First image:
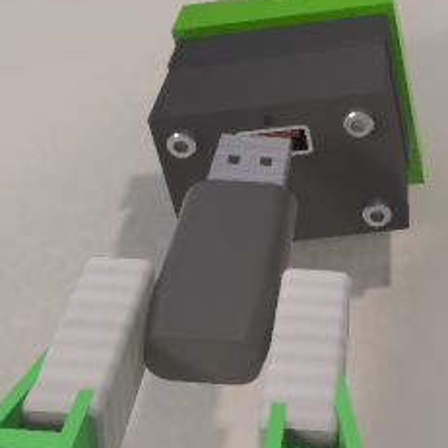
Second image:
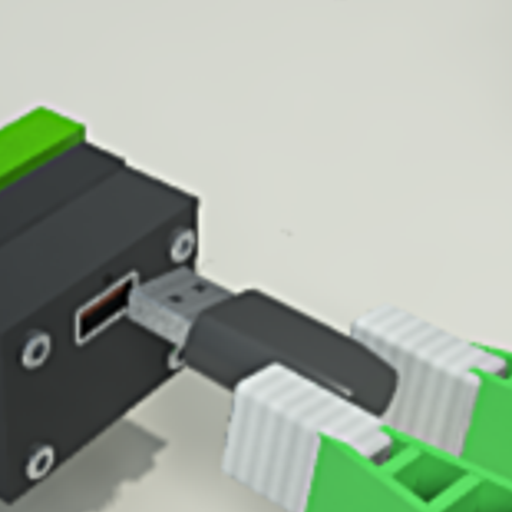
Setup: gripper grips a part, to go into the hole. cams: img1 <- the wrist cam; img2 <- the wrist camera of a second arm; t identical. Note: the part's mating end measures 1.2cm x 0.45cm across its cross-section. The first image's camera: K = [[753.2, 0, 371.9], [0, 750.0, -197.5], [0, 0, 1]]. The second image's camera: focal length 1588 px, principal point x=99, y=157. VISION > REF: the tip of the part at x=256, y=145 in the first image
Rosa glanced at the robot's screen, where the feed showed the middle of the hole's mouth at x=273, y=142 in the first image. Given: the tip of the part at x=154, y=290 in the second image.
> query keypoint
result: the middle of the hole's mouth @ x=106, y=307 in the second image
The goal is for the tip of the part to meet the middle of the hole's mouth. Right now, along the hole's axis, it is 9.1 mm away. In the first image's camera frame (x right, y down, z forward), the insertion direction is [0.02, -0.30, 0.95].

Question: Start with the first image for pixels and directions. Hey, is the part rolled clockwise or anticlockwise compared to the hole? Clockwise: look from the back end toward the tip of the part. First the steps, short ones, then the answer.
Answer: Across its tip, its midline runs from x=221, y=143 to x=291, y=147
Matched to the hole, that would run from x=222, y=149 to x=291, y=142
So it's rolled about 11° clockwise
So: Clockwise

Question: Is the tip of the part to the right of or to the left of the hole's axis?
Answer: Left

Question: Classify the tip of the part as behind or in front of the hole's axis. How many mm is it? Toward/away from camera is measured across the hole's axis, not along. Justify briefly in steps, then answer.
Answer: The first image: tip at x=256, y=145, hole at x=273, y=142
The second image: tip at x=154, y=290, hole at x=106, y=307
Let g be the gap along the axis, d the offset away from the first image's camera, and s the offset to the right in the first image
s ≈ -2.9 mm
In the first image it looks 0.9 mm out along the axis: 0.67 g + 0.74 d + 0.01 s = 0.9
In the second image it looks -5.3 mm across the axis (down is positive): 0.91 d - 0.41 s = -5.3
Solving: g = 9.3 mm, d = -7.1 mm
So: In front, 7.1 mm

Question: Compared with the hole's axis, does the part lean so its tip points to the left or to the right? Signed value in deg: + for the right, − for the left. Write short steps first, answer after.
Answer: Tip at x=256, y=145
30 mm back along its center line: x=214, y=312
If it were straight, that would be at x=219, y=311
The difference has a component of 4.5 px to the left
At about 7.56 px/mm, that's 4.5 / 7.56 = 0.6 mm
Its back end leans asin(0.6 / 30) = 1° that way, so its tip points to the right
So: 1

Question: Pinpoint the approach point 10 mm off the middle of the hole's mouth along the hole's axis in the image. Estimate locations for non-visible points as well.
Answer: x=265, y=185

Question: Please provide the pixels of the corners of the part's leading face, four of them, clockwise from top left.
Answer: x=221, y=132, x=291, y=137, x=291, y=158, x=222, y=154

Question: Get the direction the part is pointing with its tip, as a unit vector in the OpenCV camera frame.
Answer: [0.04, -0.31, 0.95]

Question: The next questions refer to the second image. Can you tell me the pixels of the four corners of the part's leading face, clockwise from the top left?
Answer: x=129, y=288, x=183, y=265, x=178, y=292, x=125, y=316

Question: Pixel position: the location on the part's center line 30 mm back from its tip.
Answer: x=327, y=383

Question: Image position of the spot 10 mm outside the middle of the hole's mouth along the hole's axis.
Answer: x=159, y=335

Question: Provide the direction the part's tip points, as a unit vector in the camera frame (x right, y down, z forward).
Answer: [-0.74, -0.36, 0.57]

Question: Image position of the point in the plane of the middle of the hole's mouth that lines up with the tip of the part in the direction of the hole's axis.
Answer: x=106, y=265

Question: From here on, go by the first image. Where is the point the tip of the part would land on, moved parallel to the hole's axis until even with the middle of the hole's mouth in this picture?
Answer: x=264, y=108

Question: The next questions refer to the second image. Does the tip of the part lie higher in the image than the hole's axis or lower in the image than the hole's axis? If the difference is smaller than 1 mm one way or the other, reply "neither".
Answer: Higher

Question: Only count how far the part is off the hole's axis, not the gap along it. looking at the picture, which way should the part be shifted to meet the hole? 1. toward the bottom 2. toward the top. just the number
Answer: 1

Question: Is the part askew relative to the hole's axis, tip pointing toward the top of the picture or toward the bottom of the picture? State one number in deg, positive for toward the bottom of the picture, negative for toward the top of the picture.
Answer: -1
